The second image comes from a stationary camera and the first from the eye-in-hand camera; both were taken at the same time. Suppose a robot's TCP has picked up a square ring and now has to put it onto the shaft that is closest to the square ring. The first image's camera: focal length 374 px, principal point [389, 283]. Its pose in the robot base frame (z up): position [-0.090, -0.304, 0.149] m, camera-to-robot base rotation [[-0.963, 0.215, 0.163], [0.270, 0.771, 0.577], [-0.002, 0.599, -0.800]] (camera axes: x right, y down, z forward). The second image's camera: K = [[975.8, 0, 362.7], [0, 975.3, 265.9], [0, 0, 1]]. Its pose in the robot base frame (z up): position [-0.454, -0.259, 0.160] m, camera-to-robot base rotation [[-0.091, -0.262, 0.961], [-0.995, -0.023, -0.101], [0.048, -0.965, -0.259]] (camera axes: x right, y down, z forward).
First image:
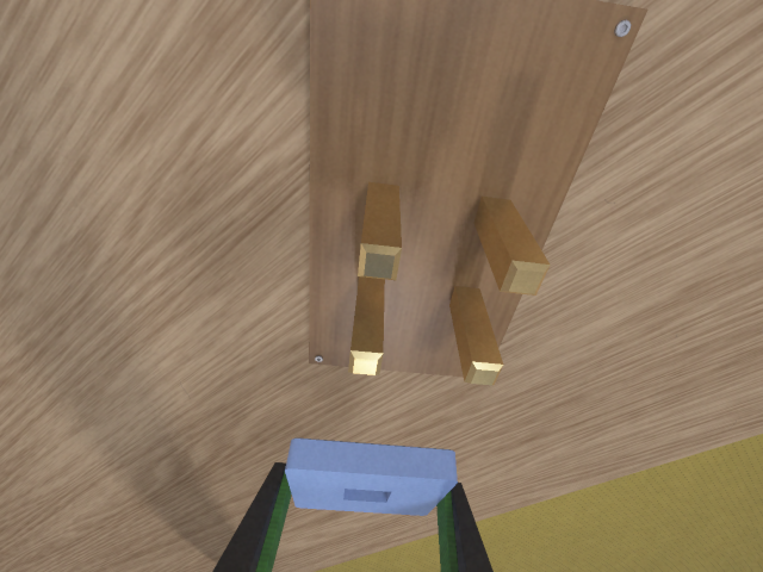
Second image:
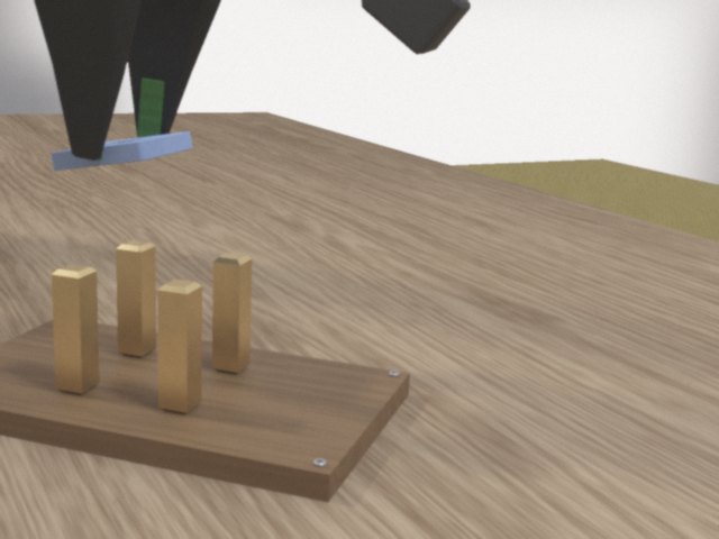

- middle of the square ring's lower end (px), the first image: [368, 468]
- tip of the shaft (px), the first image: [365, 366]
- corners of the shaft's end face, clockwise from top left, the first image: [354, 358], [377, 360], [375, 375], [352, 373]
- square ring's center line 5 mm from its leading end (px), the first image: [367, 487]
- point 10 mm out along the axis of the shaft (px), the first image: [363, 389]
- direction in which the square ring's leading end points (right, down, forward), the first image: [0.03, -0.74, 0.67]
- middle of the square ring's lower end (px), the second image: [125, 159]
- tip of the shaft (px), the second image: [135, 243]
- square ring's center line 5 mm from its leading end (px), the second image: [123, 147]
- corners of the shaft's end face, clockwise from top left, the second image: [122, 244], [132, 240], [149, 242], [139, 246]
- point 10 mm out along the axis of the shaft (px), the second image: [135, 219]
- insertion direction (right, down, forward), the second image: [-0.05, 0.96, 0.26]
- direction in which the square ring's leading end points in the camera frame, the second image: [0.13, 0.97, 0.19]
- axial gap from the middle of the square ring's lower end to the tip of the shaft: 35.2 mm
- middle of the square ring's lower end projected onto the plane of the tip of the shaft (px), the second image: [126, 244]
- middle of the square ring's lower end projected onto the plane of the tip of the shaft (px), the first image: [373, 372]
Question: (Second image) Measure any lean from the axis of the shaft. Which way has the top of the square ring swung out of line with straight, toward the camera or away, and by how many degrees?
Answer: Away from the camera, 6°
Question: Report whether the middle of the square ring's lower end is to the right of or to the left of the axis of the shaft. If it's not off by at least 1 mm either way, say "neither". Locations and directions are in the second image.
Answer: left
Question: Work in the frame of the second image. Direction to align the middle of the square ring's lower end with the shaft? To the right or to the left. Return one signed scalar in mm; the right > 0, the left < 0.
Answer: 3.7
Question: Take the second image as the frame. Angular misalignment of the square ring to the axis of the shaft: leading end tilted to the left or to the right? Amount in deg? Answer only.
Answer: right, 9°
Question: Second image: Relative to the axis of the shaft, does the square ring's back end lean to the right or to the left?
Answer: left
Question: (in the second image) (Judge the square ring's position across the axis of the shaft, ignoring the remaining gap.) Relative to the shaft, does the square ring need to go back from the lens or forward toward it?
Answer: Back from the lens, 1.4 mm.
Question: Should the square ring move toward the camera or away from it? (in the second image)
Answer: away
